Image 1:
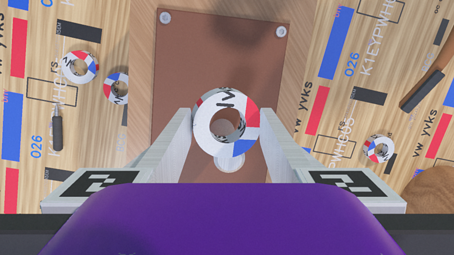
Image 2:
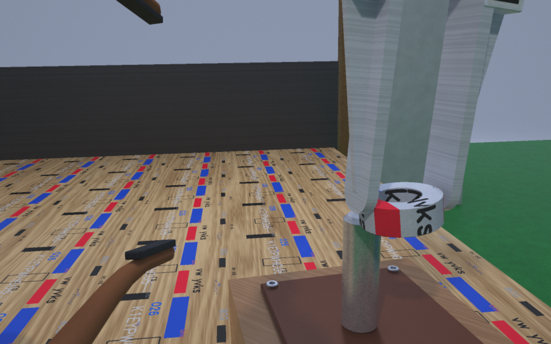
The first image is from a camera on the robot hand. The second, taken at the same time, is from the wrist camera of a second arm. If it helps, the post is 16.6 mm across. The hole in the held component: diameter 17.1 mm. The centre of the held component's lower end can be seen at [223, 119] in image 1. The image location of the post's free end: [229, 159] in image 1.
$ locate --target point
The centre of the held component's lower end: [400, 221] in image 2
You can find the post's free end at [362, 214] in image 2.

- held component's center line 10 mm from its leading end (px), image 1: [227, 125]
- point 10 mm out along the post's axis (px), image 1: [231, 167]
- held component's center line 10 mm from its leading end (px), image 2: [399, 196]
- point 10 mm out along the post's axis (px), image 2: [363, 192]
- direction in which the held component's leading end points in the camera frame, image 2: [0.13, 0.96, 0.26]
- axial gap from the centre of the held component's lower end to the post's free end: 4.1 mm
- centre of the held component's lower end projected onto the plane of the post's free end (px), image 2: [400, 230]
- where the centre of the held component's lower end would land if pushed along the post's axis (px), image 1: [222, 117]
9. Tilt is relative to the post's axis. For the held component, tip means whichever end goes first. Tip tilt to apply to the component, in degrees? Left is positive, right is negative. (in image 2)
+6°
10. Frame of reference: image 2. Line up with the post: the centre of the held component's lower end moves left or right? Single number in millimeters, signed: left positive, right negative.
15.4
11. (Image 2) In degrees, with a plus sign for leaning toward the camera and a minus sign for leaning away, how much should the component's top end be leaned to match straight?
-3°
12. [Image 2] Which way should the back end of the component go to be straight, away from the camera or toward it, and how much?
Away from the camera, 3 degrees.
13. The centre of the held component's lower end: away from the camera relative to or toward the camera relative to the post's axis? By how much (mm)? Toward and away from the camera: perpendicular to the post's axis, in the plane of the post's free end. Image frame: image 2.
17.0 mm toward
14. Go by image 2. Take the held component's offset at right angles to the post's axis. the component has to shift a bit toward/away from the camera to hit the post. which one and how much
away, 17.0 mm
